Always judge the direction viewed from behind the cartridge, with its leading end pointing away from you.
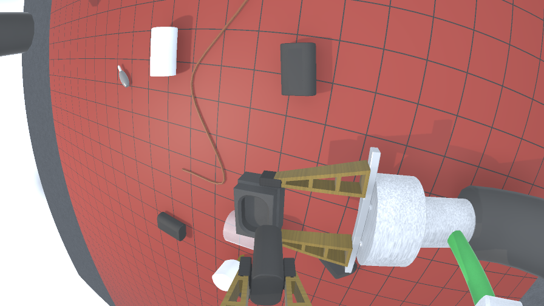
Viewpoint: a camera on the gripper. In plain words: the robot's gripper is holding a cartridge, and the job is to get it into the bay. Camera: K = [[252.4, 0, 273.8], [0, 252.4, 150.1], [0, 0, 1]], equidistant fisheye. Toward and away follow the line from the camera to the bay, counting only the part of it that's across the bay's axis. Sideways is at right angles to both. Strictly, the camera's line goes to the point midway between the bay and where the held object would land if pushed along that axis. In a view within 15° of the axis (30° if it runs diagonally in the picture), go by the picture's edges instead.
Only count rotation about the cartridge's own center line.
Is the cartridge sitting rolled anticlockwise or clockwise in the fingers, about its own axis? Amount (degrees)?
clockwise, 4°
